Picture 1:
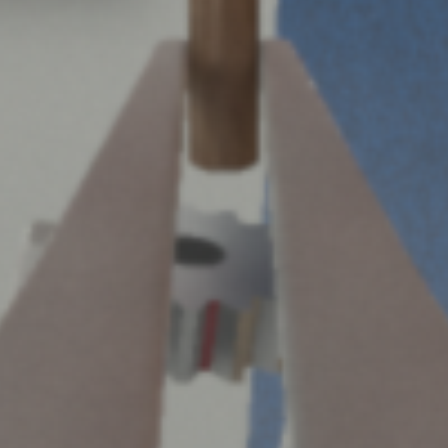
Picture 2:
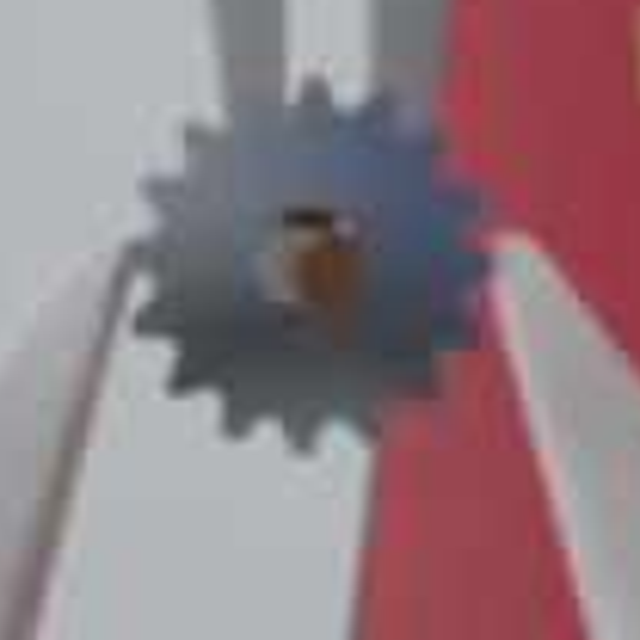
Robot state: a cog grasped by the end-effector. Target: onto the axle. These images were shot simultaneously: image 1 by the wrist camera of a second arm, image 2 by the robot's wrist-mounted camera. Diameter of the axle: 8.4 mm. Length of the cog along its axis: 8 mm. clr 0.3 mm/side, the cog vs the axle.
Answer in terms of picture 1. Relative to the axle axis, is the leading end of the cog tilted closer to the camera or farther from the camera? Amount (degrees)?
4 deg farther

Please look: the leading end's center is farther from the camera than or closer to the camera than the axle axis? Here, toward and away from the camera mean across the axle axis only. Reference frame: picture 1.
closer

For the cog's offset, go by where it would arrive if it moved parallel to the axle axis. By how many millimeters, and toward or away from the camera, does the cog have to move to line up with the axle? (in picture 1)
1.6 mm away from the camera.

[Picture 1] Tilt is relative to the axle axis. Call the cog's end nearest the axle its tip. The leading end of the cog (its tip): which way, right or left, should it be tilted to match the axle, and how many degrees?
Left, 7°

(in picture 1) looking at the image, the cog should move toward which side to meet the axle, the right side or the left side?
the right side

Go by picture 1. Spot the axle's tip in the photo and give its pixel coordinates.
(224, 158)

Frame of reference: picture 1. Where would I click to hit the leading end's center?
(188, 250)

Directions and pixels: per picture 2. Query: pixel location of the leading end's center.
(309, 264)

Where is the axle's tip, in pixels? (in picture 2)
(339, 277)

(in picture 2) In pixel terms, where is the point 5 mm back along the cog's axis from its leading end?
(309, 262)

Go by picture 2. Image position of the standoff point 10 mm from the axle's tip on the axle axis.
(355, 283)

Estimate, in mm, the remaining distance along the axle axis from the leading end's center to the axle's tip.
10.5 mm

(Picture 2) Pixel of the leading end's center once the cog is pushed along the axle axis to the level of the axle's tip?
(295, 260)

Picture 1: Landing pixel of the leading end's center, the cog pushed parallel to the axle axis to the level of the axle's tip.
(187, 164)

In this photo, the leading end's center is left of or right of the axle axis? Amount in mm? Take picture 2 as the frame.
4.2 mm left

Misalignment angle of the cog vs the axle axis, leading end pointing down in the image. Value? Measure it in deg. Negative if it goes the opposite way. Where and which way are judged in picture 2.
4

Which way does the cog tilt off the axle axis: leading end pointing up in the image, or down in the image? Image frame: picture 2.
down

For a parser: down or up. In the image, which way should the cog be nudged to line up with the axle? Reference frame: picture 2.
down

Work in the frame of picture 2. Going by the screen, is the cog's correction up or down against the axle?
The correction is down on the screen.
